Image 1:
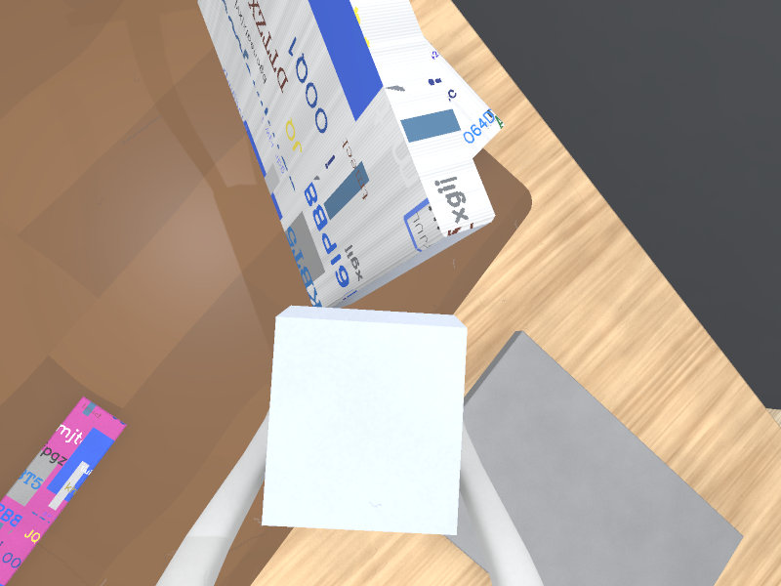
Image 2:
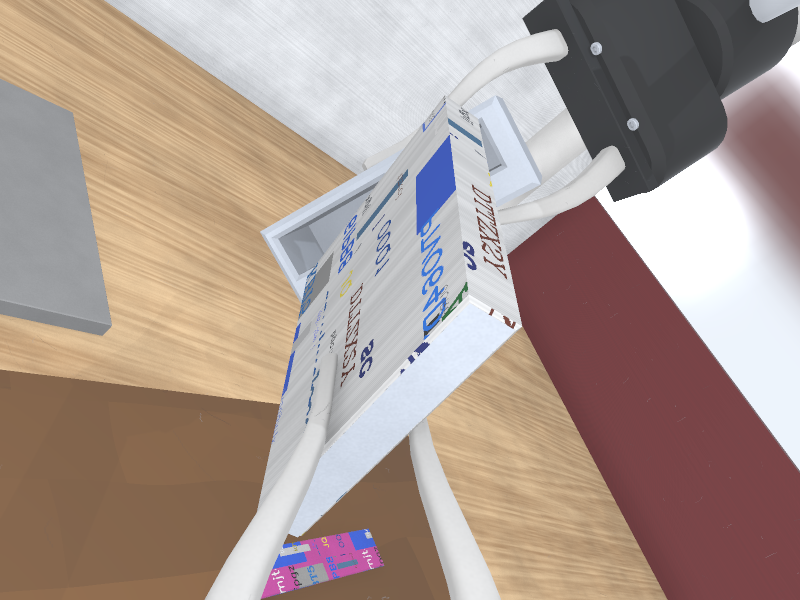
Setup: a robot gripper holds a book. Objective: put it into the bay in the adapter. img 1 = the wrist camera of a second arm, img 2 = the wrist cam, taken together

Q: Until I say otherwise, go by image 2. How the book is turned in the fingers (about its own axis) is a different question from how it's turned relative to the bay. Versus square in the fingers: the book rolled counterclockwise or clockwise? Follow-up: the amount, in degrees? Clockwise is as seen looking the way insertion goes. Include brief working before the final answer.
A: Across its leading end, its midline runs from x=372, y=193 to x=399, y=210
Square in the fingers, that would run from x=369, y=201 to x=402, y=203
So it's rolled about 31° clockwise
Final answer: clockwise, 31°
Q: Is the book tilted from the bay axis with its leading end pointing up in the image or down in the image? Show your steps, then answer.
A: Leading end at x=385, y=202
50 mm back along its center line: x=380, y=288
If it were straight, that would be at x=342, y=223
The difference has a component of 66.8 px down in the image
At about 3.61 px/mm, that's 66.8 / 3.61 = 18.5 mm
Its back end leans asin(18.5 / 50) = 22° that way, so its leading end points up in the image
Final answer: up
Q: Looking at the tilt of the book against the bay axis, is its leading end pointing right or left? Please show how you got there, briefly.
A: Leading end at x=385, y=202
50 mm back along its center line: x=380, y=288
If it were straight, that would be at x=342, y=223
The difference has a component of 33.1 px right
At about 3.55 px/mm, that's 33.1 / 3.55 = 9.3 mm
Its back end leans asin(9.3 / 50) = 11° that way, so its leading end points left
Final answer: left
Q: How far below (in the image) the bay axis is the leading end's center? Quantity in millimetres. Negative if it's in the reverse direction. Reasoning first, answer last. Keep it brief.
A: Leading end at x=385, y=202, bay at x=383, y=204
Gap along the axis ≈ 9.5 mm
Pushed straight in, it lands at x=392, y=199
Its miss has a component of 5.4 px up in the image
Scale that way ≈ 2.86 px/mm
Offset = 5.4 / 2.86 = 1.9 mm
Final answer: -1.9
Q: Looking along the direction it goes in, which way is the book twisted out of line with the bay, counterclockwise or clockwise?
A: It's twisted 23° counterclockwise out of line.
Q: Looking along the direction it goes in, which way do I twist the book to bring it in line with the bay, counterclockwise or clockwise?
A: Twist it 23° clockwise.
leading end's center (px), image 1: x=387, y=277
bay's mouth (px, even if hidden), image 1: x=384, y=317
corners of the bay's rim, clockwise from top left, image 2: x=276, y=239, x=479, y=123, x=501, y=165, x=297, y=276
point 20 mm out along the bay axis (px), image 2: x=368, y=211
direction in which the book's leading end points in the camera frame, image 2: [0.01, -0.60, 0.80]
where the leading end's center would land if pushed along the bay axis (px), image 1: x=385, y=316
